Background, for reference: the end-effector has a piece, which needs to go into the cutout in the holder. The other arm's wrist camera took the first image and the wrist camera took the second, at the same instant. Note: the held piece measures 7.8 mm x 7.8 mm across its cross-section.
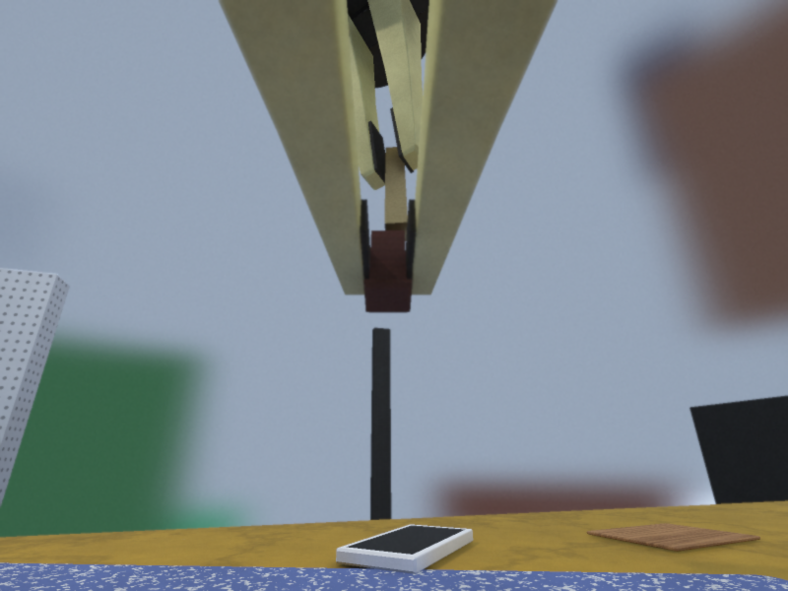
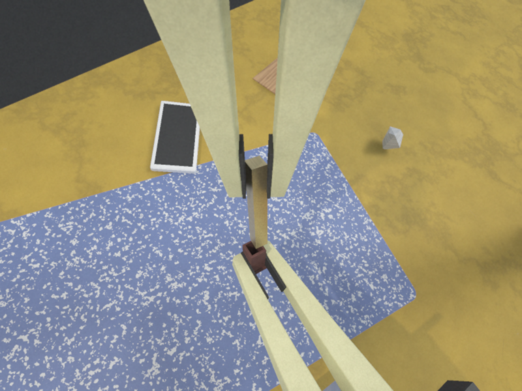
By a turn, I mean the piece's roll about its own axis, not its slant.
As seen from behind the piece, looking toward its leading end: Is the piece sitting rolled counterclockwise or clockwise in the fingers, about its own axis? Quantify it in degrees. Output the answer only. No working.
Counterclockwise, 26°

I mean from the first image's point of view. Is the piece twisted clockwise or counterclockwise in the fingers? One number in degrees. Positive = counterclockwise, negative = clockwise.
-26

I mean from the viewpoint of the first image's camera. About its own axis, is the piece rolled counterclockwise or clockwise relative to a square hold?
Clockwise

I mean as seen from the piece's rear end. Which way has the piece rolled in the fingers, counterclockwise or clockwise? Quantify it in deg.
Counterclockwise, 26°
